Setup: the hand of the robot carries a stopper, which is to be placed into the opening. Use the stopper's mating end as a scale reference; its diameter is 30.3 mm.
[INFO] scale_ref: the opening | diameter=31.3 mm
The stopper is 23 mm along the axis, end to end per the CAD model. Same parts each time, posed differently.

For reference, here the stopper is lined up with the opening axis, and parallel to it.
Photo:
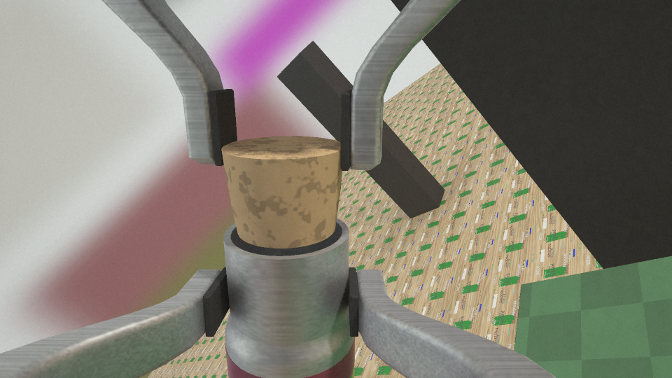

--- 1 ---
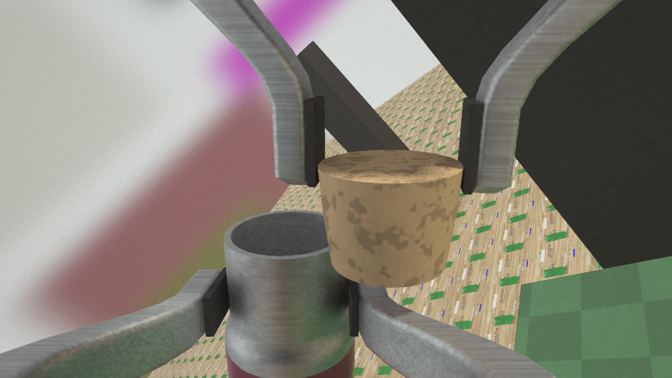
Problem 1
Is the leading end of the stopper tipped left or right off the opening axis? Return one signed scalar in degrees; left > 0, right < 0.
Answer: -1
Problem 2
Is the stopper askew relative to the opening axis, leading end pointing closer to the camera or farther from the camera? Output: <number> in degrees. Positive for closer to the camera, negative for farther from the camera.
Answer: 0
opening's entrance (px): [287, 231]
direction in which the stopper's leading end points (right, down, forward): [0.02, 0.96, 0.29]
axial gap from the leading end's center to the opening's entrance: 0.5 mm

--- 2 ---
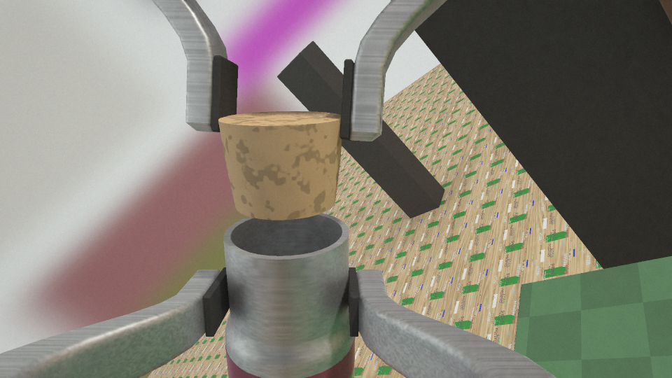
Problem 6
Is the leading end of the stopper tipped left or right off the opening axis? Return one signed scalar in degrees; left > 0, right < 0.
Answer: 0
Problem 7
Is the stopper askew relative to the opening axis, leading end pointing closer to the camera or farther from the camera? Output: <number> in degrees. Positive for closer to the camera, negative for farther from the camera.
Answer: 0
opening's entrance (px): [287, 231]
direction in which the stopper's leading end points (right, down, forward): [0.01, 0.96, 0.29]
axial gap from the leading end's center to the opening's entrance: 8.7 mm

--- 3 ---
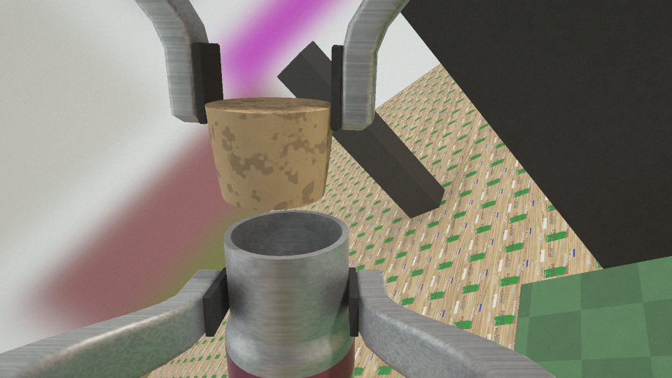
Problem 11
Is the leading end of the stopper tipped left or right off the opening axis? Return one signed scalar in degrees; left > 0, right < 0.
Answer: 1
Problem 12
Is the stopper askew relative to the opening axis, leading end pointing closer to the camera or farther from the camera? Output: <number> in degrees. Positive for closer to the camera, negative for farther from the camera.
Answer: -2
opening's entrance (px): [287, 231]
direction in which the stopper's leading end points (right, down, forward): [-0.02, 0.95, 0.32]
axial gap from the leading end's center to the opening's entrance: 12.3 mm

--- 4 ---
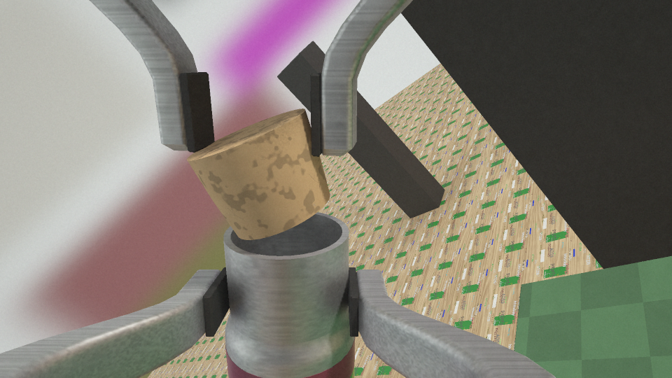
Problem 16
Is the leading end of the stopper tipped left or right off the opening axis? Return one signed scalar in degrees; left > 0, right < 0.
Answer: -21
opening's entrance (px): [287, 231]
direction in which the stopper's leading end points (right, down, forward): [0.36, 0.88, 0.31]
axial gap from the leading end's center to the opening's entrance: 6.7 mm

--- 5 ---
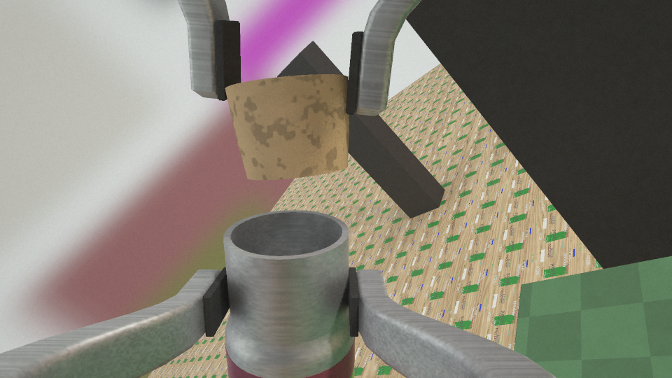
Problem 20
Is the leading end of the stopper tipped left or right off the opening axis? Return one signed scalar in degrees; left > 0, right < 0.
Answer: -5
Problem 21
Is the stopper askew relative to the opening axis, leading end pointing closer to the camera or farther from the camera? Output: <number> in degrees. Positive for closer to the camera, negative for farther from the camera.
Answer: 8
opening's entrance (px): [287, 231]
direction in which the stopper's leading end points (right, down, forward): [0.10, 0.98, 0.16]
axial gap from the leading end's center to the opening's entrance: 17.3 mm

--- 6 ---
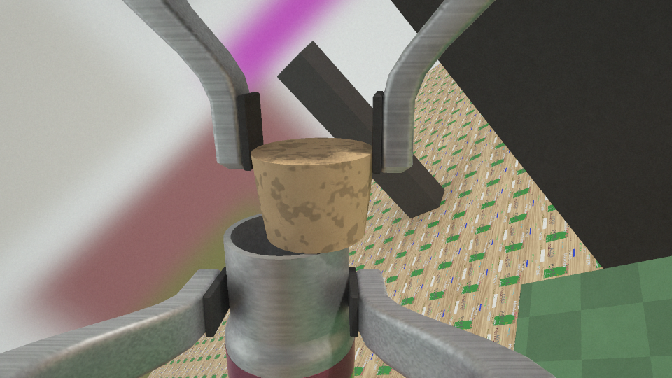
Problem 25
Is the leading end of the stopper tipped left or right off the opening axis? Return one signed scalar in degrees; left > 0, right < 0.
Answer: -1
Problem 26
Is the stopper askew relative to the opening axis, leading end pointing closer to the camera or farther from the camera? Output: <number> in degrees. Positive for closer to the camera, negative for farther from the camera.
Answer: -1
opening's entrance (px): [287, 231]
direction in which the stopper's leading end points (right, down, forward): [0.02, 0.95, 0.31]
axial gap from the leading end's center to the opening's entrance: 0.6 mm

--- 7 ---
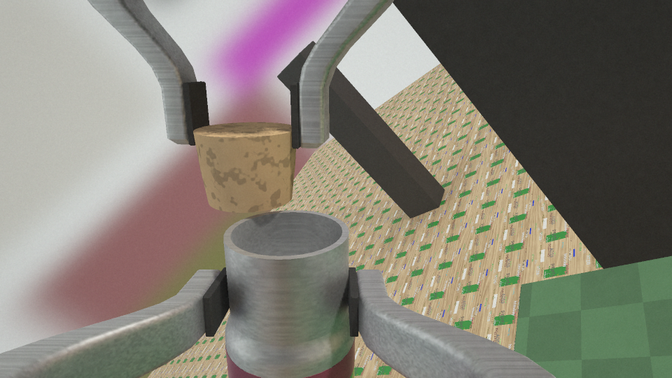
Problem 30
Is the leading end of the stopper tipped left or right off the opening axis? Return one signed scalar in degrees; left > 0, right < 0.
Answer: 0
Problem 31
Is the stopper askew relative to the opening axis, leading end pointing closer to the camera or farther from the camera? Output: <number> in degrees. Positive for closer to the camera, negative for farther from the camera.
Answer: 0
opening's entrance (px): [287, 231]
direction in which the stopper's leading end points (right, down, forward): [0.00, 0.96, 0.29]
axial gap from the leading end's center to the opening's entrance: 2.3 mm
